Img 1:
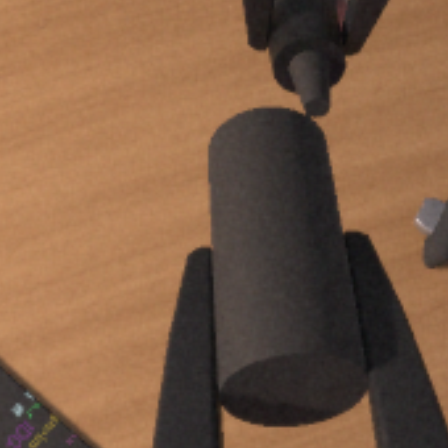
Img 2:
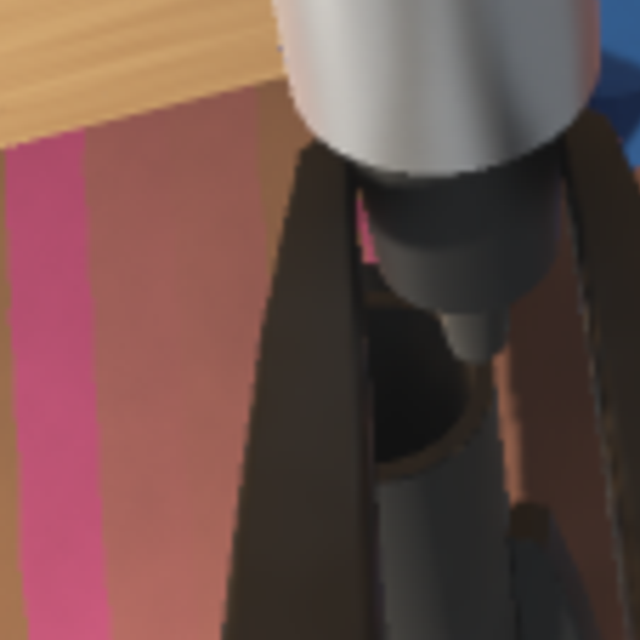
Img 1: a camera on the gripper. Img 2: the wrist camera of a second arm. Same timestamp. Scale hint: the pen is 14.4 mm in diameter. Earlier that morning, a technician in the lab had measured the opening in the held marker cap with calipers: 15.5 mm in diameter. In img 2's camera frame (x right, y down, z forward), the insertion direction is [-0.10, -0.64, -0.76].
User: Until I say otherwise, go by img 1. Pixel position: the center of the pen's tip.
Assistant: (317, 108)
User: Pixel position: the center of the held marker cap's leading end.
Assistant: (267, 150)
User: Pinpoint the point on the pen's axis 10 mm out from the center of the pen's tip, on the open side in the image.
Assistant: (324, 149)
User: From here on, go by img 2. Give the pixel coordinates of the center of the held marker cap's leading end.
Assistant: (375, 382)
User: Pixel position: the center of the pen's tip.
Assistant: (478, 339)
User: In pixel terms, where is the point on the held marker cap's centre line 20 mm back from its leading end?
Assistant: (402, 515)
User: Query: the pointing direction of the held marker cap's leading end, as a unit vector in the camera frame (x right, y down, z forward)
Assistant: [-0.10, -0.64, -0.76]
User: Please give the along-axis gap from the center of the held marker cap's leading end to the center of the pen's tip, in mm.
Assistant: 7.7 mm
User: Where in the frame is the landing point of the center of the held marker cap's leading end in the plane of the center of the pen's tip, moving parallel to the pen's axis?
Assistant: (363, 322)
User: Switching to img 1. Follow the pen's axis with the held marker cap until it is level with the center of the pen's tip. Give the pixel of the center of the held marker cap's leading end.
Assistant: (264, 118)
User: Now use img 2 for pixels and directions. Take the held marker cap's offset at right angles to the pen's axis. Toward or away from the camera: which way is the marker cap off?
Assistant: Away from the camera
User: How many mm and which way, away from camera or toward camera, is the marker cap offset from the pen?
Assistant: 3.4 mm away from the camera.
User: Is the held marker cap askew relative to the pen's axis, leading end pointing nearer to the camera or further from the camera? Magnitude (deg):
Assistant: 0 deg
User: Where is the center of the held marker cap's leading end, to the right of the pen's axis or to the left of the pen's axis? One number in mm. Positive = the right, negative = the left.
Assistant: -8.3
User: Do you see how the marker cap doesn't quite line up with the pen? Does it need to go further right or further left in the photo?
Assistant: It needs to go further right.
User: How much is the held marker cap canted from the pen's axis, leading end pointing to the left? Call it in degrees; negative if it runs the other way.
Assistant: 0
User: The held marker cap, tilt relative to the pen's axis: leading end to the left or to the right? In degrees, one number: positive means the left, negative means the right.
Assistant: 0
